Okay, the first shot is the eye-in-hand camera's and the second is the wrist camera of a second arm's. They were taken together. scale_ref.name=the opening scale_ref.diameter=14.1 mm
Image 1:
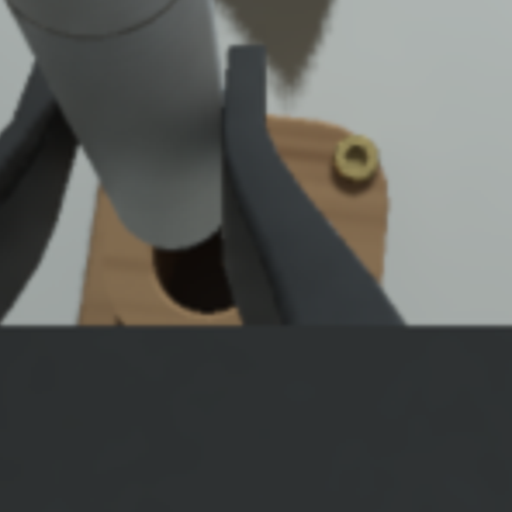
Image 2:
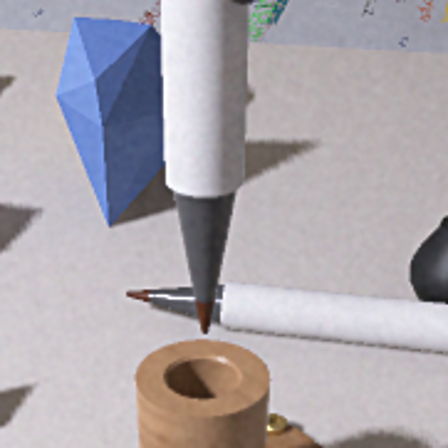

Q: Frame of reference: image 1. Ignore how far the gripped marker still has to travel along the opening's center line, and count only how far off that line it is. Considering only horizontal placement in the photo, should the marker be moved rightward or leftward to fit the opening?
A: It should be moved rightward.

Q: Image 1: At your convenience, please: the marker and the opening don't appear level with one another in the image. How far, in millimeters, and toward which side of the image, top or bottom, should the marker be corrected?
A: Toward the bottom, 1 mm

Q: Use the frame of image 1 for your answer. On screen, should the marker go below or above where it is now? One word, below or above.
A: below

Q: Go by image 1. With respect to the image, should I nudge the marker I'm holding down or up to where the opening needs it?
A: down
